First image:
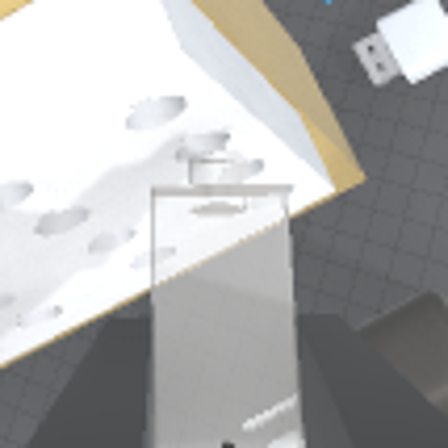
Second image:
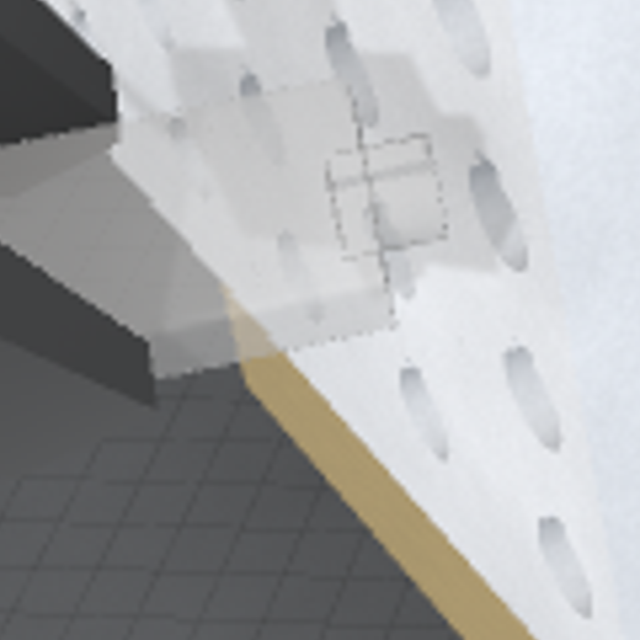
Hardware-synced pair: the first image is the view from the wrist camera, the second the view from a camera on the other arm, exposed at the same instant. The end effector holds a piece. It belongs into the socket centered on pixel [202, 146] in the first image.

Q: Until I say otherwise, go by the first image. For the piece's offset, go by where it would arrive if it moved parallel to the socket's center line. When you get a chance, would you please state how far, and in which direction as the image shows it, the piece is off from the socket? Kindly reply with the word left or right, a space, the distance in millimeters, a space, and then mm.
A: right 1.5 mm
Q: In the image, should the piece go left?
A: Yes
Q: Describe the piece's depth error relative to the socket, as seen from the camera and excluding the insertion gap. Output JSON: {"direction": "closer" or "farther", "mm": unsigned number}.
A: {"direction": "closer", "mm": 8.9}
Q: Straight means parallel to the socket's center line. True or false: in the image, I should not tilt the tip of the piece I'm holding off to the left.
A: False
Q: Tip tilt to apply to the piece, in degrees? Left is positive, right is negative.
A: +21°
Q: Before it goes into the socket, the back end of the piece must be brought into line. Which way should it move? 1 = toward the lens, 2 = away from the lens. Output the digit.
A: 1
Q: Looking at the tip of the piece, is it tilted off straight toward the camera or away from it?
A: Toward
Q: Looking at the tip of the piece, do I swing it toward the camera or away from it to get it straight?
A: Away
